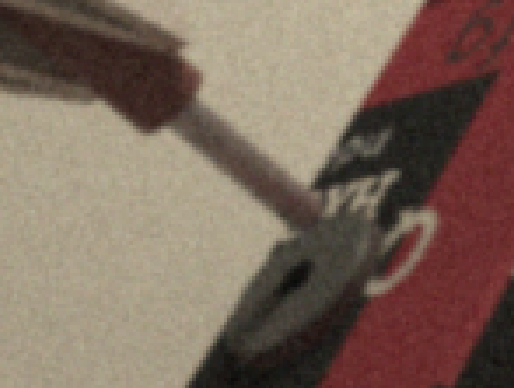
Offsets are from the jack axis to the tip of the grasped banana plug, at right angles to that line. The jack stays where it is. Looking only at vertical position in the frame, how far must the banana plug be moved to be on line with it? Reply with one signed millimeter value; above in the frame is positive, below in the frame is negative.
-5 mm
